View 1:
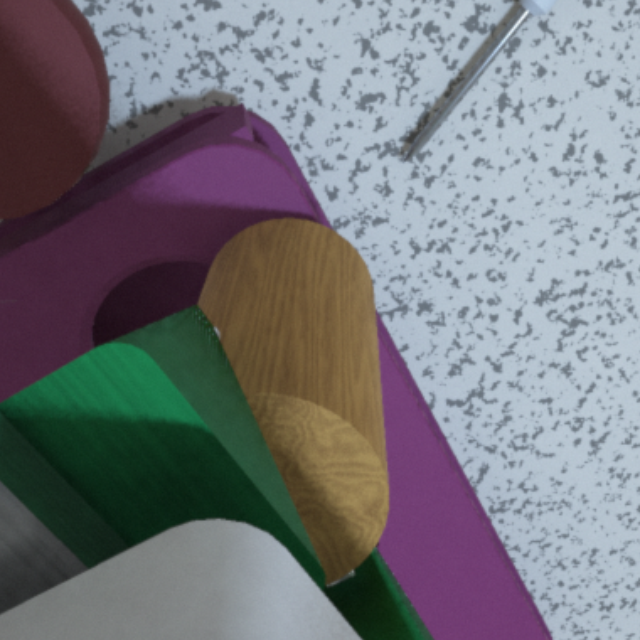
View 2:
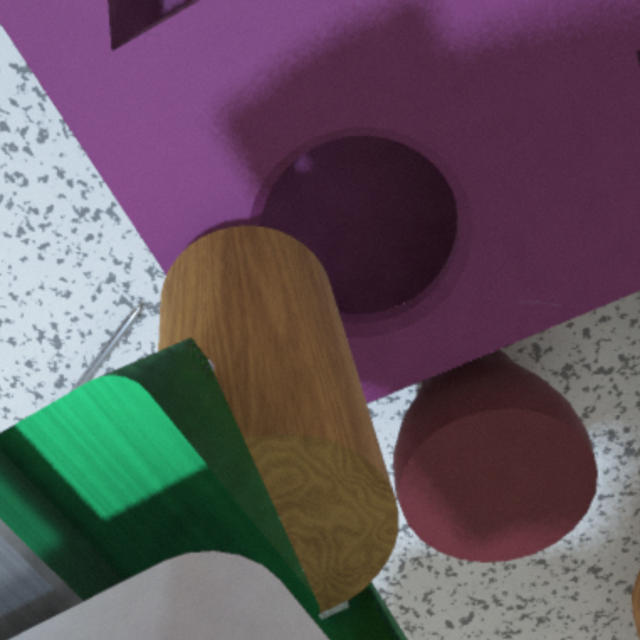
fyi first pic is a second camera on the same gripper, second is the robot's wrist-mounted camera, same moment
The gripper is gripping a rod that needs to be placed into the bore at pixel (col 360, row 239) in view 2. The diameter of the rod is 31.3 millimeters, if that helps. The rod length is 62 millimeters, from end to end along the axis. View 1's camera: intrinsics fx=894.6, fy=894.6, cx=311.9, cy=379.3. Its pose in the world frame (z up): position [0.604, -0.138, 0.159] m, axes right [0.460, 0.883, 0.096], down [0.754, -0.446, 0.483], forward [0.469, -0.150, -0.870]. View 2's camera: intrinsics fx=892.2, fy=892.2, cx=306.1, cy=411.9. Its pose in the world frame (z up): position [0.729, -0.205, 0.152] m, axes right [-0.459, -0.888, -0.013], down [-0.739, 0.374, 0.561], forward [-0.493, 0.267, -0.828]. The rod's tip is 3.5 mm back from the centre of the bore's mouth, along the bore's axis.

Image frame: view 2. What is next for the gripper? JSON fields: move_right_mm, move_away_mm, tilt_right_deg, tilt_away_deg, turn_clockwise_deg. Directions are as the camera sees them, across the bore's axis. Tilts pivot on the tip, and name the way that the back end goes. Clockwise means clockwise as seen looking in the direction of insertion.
{"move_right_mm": 19.9, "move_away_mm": -12.4, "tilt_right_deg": -7, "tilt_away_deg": 0, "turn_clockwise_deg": 0}
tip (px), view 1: (289, 299)
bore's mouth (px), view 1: (184, 352)
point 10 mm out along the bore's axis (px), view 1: (182, 377)
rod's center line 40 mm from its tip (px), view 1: (275, 410)
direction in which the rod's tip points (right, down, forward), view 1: [0.03, -0.48, 0.87]
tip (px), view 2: (246, 306)
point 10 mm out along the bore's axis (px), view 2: (362, 263)
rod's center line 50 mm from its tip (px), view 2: (268, 476)
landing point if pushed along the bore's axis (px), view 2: (248, 298)
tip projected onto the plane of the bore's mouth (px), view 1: (288, 292)
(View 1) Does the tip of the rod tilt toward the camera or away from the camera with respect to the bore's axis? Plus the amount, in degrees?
away, 0.1°
